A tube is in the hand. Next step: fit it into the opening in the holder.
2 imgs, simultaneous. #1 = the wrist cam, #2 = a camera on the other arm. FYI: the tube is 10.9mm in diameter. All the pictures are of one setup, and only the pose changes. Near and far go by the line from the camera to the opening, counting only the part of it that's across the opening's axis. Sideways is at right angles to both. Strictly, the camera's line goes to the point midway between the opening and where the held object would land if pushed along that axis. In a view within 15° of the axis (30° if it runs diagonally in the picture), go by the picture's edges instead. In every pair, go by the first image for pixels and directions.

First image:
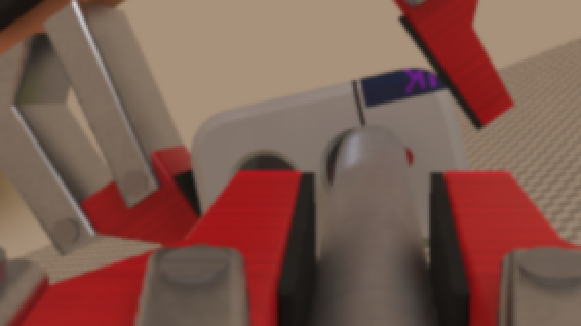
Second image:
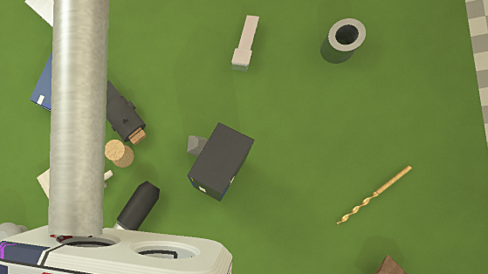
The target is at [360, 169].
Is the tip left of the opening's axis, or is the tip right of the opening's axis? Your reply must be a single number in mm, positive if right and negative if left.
1.9

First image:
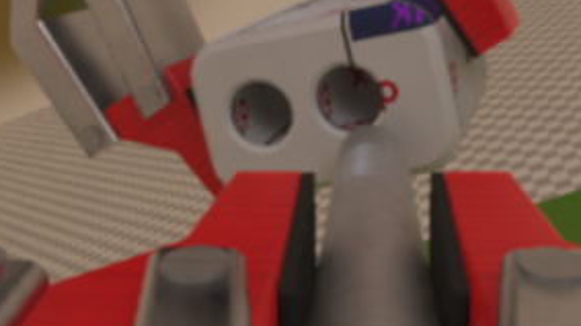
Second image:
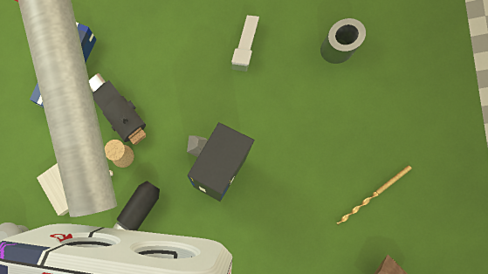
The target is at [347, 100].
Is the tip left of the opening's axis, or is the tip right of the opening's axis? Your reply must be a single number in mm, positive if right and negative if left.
5.2

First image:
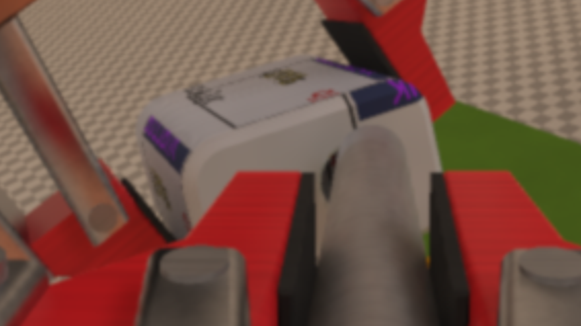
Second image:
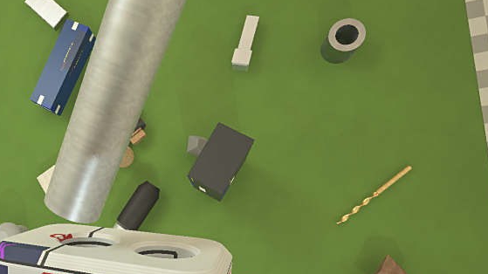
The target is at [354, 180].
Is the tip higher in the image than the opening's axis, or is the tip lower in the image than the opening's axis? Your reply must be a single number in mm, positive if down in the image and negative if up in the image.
-4.3

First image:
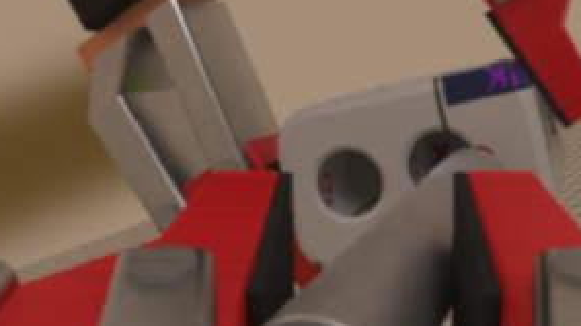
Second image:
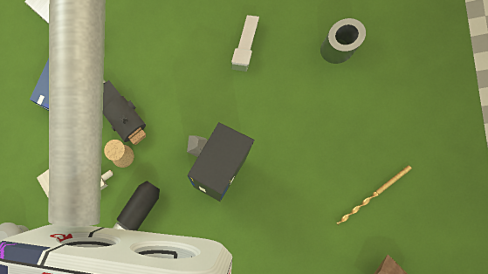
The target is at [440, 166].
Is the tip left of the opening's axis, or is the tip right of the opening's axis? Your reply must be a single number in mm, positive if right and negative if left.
5.3

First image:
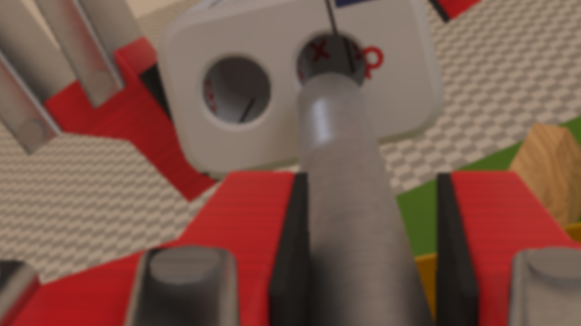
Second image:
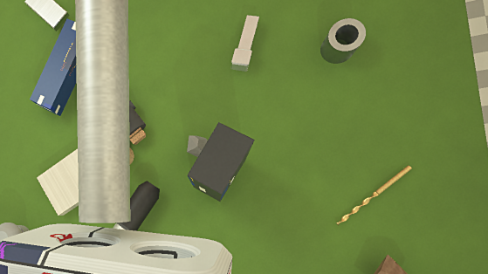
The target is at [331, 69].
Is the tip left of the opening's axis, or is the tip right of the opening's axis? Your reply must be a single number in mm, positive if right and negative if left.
0.0
